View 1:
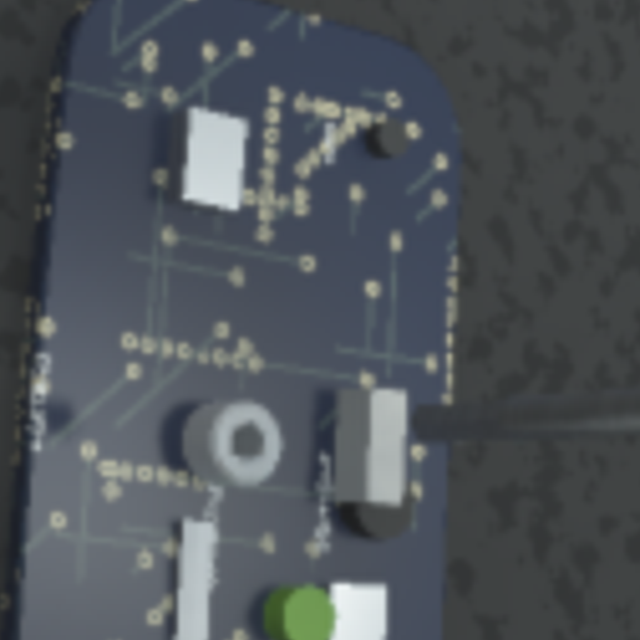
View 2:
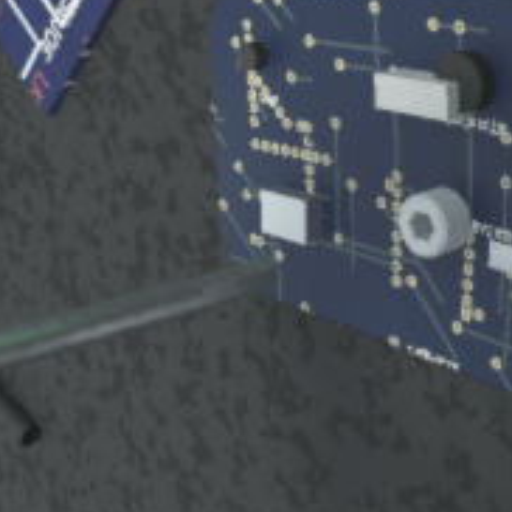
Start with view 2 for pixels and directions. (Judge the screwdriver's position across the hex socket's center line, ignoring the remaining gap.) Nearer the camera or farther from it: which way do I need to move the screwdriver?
Nearer the camera.
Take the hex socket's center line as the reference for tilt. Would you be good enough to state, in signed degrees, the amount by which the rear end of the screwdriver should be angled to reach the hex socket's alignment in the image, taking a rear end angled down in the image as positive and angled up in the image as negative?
+2°
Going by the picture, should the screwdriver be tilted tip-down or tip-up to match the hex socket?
tip-up
